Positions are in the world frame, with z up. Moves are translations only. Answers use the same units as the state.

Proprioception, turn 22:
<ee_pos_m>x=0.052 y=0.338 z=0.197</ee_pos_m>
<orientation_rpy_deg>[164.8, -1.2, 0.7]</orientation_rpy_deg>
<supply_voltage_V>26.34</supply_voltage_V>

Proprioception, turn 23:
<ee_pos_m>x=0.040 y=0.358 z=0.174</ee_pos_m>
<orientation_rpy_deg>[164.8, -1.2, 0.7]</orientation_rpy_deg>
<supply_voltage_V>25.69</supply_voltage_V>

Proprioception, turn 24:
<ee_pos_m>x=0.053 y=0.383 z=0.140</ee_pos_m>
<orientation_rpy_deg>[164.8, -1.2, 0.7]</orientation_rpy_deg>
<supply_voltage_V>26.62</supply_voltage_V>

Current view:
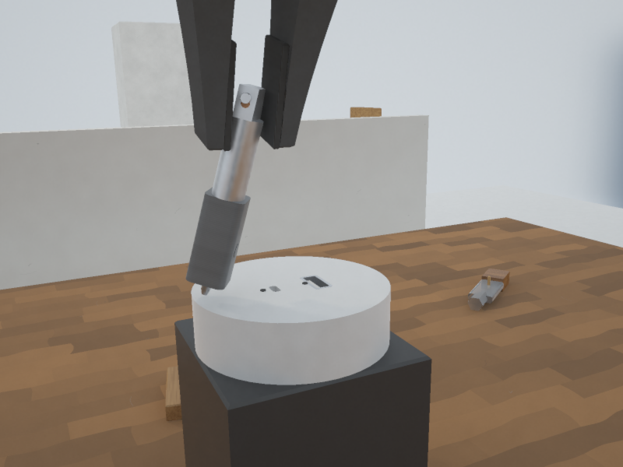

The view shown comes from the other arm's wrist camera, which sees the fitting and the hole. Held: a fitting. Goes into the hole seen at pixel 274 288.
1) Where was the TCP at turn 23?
x=0.040 y=0.358 z=0.174

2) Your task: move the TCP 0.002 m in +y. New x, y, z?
x=0.053 y=0.385 z=0.140
